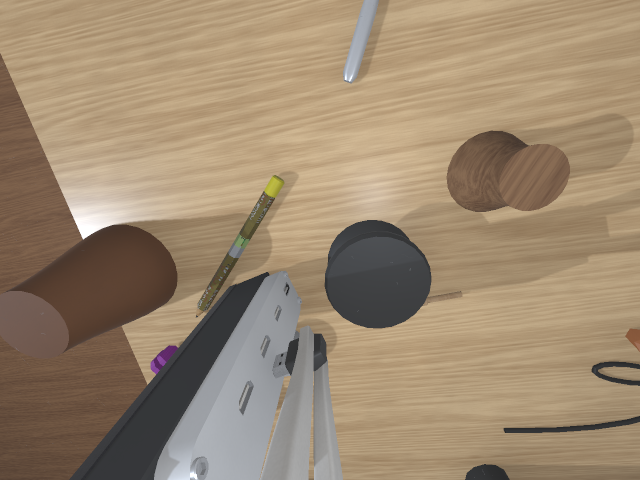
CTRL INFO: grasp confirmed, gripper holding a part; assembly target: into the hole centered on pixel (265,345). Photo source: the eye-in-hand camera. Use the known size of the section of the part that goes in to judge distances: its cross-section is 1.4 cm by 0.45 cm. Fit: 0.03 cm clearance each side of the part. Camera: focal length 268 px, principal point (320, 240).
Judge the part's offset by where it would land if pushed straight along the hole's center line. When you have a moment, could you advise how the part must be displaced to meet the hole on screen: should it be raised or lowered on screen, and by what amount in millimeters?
Raised, 11.3 mm

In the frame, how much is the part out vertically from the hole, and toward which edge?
11.3 mm, toward the bottom edge

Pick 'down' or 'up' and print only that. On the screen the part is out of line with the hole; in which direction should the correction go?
up

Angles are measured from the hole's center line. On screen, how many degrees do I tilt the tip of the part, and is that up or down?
2°, up

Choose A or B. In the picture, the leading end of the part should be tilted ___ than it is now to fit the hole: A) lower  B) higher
B

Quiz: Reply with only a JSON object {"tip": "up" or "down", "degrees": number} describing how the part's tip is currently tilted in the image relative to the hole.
{"tip": "down", "degrees": 2}
